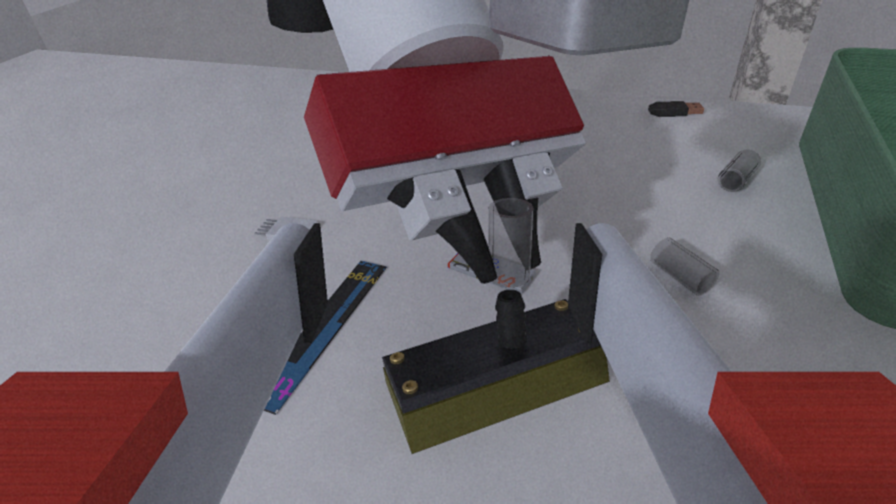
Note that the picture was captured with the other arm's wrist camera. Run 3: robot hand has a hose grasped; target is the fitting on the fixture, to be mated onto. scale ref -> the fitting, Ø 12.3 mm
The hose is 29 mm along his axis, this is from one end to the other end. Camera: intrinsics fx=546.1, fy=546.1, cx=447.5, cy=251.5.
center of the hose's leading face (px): [508, 276]
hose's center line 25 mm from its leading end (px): [510, 218]
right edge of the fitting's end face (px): [521, 295]
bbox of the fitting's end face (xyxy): [497, 289, 521, 302]
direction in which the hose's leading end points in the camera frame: [0.03, 0.86, 0.52]
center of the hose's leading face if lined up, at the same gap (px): [507, 274]
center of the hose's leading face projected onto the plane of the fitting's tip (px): [510, 298]

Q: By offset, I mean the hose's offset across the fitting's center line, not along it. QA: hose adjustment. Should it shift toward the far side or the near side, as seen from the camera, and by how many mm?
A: Far side, 1.6 mm

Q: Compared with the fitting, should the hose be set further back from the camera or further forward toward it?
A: Further back

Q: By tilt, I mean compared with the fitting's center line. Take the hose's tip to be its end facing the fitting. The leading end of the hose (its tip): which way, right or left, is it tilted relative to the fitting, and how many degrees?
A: Left, 5°

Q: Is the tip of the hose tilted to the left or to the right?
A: The tip is tilted to the left.
